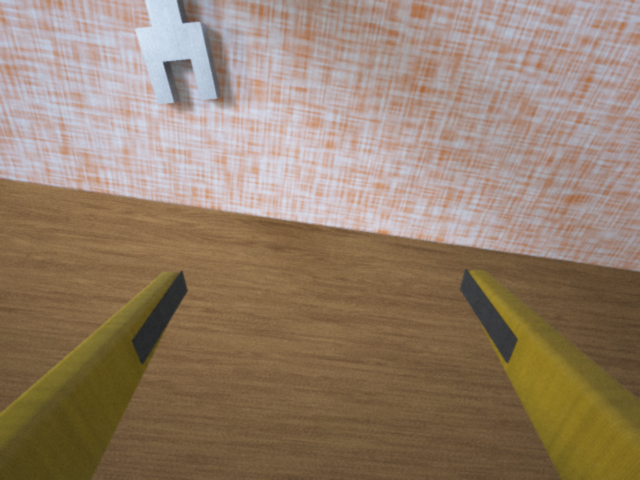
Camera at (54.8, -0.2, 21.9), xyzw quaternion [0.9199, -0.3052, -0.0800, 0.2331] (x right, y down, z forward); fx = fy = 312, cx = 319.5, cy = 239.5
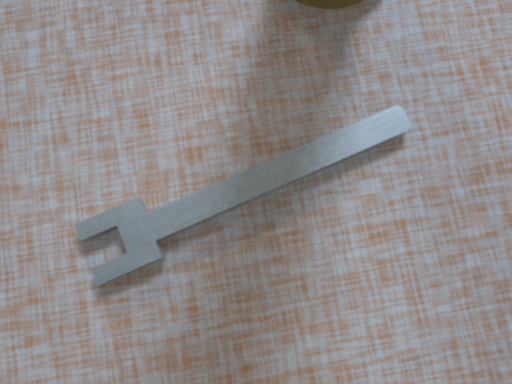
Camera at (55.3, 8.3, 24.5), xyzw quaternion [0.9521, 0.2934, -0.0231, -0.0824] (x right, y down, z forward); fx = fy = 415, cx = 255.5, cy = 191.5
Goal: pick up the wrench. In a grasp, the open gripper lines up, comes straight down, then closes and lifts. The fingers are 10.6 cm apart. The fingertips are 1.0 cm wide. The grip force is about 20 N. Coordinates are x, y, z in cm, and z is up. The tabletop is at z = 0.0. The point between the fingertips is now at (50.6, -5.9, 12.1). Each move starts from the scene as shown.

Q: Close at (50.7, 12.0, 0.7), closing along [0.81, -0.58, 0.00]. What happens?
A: It's held firmly, and lifts cleanly.

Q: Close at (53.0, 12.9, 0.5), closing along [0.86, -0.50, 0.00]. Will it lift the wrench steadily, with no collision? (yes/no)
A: yes

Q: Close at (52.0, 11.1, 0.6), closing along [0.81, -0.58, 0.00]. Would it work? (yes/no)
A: yes

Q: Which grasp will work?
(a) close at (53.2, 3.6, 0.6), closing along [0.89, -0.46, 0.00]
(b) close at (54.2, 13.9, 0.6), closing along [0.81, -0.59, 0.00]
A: (b)

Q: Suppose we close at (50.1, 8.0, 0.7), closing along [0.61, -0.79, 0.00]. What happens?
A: It swings in the fingers, since they grip too far from its center of mass.

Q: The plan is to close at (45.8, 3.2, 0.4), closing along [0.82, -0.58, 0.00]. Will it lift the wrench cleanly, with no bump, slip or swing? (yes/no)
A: no

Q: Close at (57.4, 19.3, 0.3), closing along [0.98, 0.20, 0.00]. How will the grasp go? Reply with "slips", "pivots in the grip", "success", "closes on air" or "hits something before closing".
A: pivots in the grip

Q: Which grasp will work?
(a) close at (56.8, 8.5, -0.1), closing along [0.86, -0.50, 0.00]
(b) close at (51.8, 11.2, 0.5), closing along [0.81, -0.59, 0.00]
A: (b)

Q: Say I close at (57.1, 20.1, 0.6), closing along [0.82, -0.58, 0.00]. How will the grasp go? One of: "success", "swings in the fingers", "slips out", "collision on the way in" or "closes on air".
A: swings in the fingers
